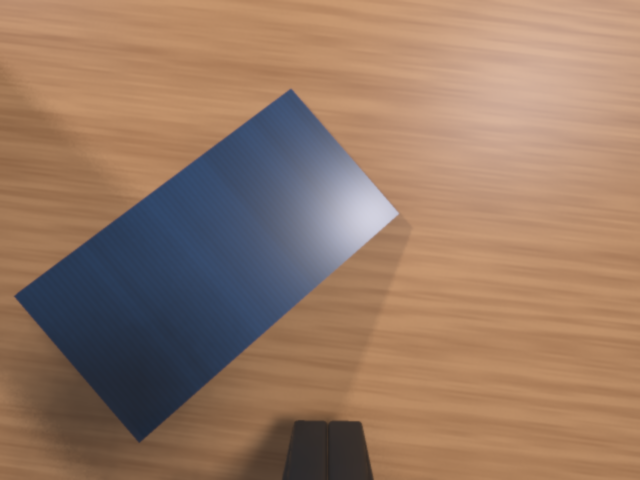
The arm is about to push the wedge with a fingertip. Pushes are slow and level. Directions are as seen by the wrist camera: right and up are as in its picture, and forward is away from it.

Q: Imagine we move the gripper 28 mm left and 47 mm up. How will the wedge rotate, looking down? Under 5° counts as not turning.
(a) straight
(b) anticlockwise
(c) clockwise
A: b

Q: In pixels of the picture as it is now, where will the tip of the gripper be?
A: (237, 296)

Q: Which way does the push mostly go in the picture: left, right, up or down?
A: up
